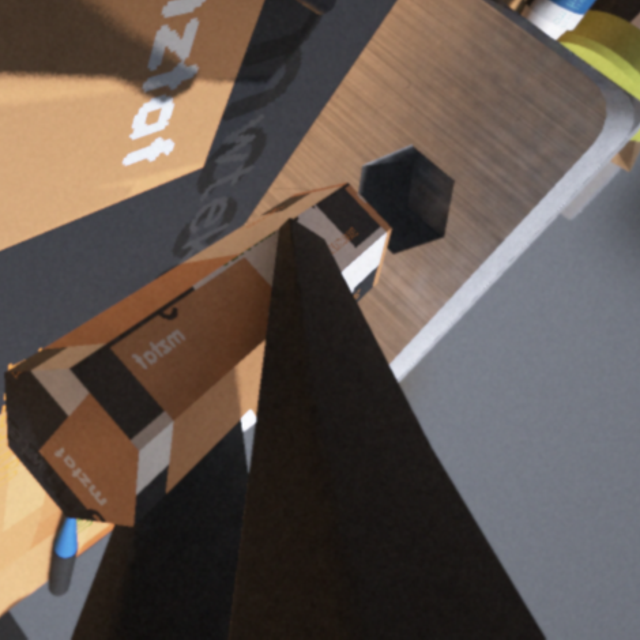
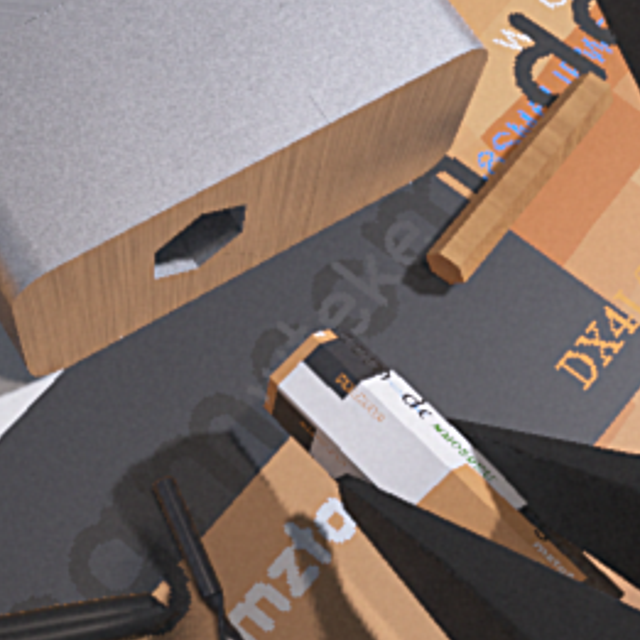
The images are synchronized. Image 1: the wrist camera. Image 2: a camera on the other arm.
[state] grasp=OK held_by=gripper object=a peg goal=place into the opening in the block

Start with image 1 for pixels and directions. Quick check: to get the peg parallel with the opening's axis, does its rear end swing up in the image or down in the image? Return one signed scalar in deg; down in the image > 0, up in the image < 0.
-12.0

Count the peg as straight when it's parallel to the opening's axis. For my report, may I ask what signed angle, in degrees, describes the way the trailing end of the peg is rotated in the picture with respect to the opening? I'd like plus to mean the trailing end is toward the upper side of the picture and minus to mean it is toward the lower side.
-12.0°

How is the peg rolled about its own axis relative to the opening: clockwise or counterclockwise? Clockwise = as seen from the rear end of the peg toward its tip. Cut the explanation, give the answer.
Clockwise

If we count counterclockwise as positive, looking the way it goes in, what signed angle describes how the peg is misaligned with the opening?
-8.9°

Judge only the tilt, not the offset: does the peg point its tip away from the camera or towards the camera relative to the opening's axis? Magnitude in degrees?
2.8 degrees towards

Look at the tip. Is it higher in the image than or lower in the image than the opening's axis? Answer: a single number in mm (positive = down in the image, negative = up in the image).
3.8
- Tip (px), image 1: [335, 237]
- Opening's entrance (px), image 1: [402, 200]
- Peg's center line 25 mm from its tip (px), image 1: [265, 293]
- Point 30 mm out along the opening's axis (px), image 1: [340, 214]
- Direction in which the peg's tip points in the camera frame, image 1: [0.53, -0.37, 0.76]
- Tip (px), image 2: [303, 366]
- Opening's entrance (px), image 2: [199, 242]
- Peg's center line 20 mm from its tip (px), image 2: [379, 441]
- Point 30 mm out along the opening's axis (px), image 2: [282, 367]
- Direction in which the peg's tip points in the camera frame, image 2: [-0.63, -0.68, 0.39]
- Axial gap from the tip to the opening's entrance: 32.7 mm
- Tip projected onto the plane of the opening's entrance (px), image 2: [212, 229]
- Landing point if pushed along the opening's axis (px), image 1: [403, 218]
